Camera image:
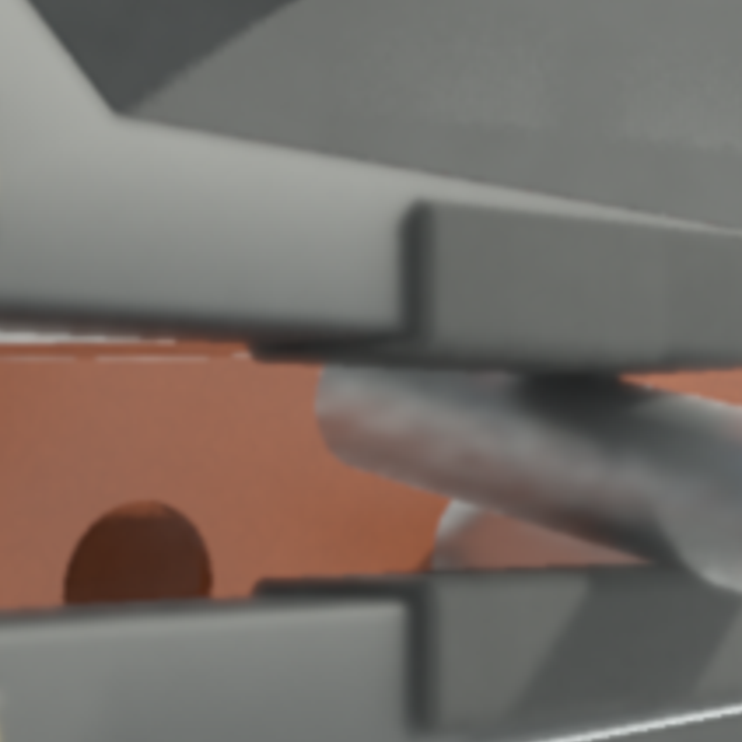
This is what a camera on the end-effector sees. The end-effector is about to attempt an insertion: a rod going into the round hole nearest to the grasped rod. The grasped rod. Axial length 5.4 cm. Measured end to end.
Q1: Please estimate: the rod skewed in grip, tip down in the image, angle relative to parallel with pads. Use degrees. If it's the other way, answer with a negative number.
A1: -12
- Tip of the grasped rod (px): (376, 396)
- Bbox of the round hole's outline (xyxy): [62, 500, 212, 676]
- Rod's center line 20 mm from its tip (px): (582, 454)
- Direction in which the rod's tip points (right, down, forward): [-0.73, -0.21, 0.65]
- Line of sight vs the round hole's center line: 35°
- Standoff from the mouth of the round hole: 24.8 mm
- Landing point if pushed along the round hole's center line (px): (159, 374)
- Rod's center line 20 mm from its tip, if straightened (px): (587, 417)
